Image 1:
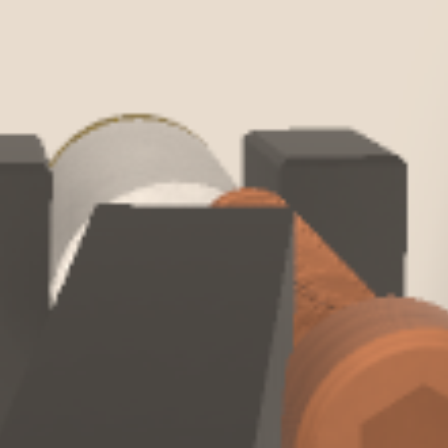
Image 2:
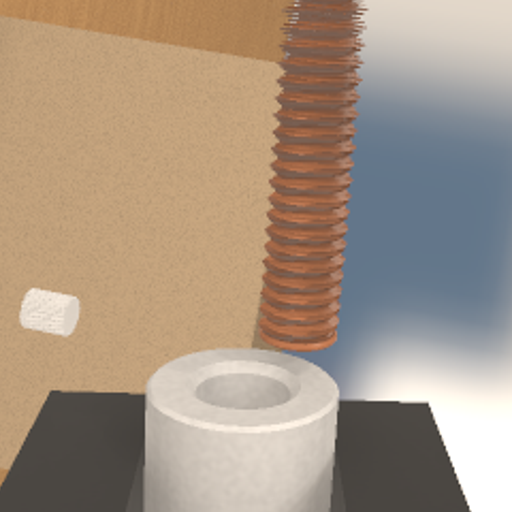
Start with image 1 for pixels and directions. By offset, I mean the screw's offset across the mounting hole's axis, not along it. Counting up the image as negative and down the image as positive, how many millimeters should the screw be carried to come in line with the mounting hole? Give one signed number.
+5.0 mm

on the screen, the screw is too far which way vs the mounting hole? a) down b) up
b

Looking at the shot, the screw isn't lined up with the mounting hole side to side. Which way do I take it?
Left

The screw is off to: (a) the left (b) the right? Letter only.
b
